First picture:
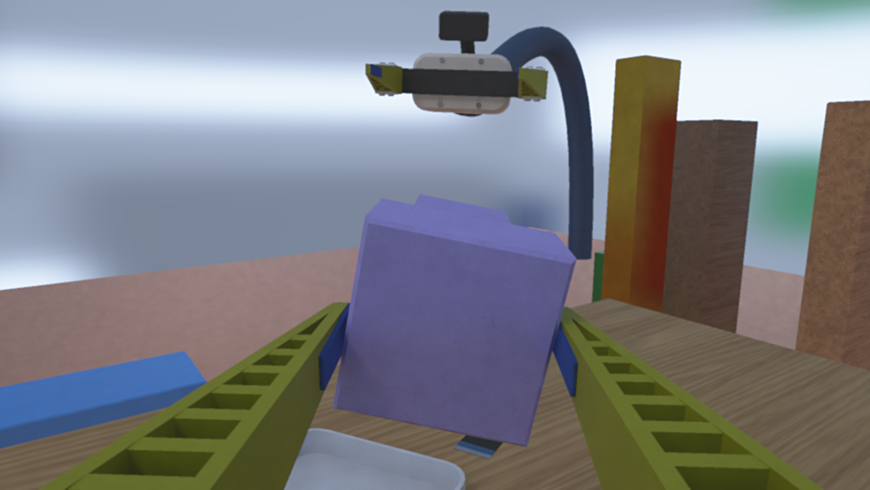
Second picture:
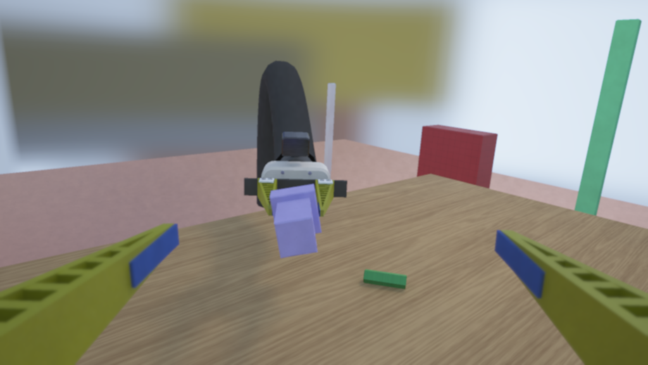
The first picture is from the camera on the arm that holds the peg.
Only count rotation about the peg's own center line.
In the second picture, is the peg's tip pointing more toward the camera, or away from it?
toward
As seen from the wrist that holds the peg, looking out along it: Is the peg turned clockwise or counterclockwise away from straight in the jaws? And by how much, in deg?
clockwise, 11°
